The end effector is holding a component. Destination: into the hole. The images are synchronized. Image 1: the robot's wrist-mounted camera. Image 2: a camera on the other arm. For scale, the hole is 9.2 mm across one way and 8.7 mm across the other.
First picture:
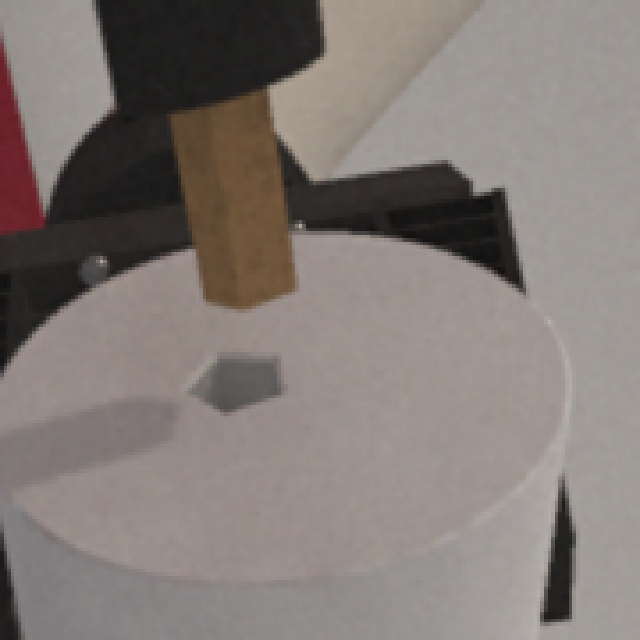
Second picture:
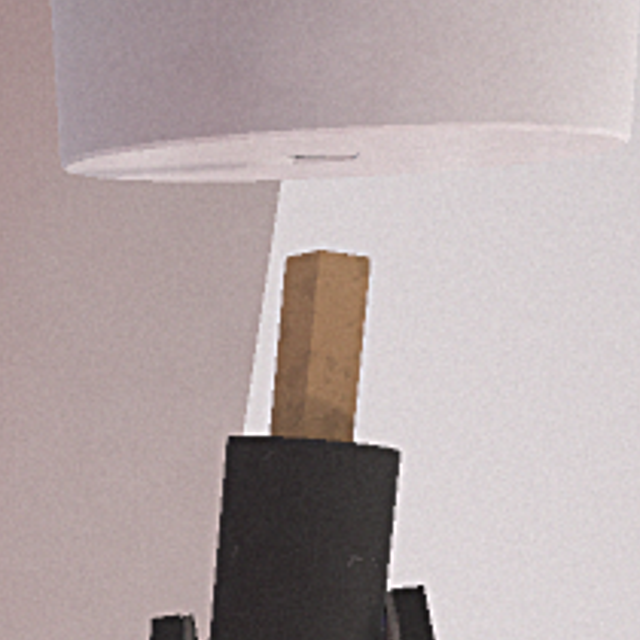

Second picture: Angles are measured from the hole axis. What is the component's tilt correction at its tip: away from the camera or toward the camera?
The tip needs 11° toward the camera.

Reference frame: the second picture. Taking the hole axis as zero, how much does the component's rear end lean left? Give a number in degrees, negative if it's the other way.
+6

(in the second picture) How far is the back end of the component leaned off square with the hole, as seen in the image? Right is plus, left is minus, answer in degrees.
-6°

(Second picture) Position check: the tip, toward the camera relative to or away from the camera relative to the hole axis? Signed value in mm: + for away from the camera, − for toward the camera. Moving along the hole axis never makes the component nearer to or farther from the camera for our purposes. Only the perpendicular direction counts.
+0.5
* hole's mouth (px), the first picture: [236, 379]
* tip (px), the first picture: [254, 290]
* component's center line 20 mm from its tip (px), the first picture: [215, 53]
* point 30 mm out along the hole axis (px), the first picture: [221, 56]
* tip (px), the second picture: [331, 259]
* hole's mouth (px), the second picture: [311, 159]
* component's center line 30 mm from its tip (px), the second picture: [302, 562]
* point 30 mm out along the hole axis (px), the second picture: [312, 471]
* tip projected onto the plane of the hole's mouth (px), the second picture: [331, 158]
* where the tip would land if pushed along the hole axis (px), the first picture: [257, 379]

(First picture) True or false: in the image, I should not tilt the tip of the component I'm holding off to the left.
False
